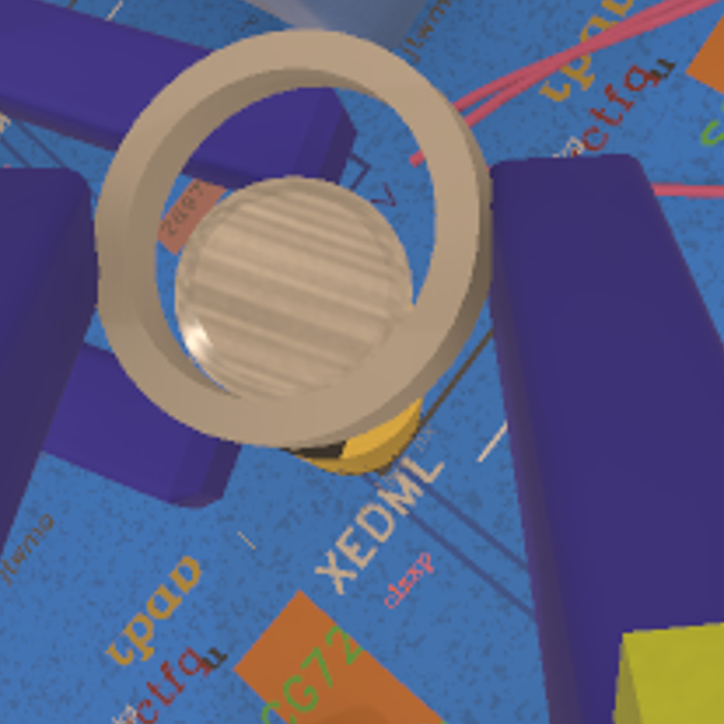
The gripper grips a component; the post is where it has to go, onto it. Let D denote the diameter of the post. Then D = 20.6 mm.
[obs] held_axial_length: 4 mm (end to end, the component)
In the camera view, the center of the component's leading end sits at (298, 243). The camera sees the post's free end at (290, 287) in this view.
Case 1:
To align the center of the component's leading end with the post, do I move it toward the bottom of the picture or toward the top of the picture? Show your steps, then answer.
Leading end at (298, 243), post at (290, 287)
Gap along the axis ≈ 16.8 mm
Pushed straight on, it lands at (313, 280)
Its miss has a component of 7.2 px toward the top of the picture
Scale that way ≈ 11.5 px/mm
Offset = 7.2 / 11.5 = 0.6 mm
=> down

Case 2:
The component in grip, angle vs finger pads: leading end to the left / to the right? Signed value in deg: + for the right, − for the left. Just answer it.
21

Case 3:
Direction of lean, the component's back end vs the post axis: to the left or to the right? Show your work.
Leading end at (298, 243)
10 mm back along its center line: (235, 212)
If it were straight, that would be at (287, 214)
The difference has a component of 53.0 px to the left
At about 15.04 px/mm, that's 53.0 / 15.04 = 3.5 mm
Its back end leans asin(3.5 / 10) = 20° that way, so its leading end points to the right
=> left

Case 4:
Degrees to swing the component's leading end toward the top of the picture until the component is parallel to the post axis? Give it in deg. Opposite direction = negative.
2

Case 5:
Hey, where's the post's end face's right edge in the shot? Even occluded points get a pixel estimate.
(388, 286)
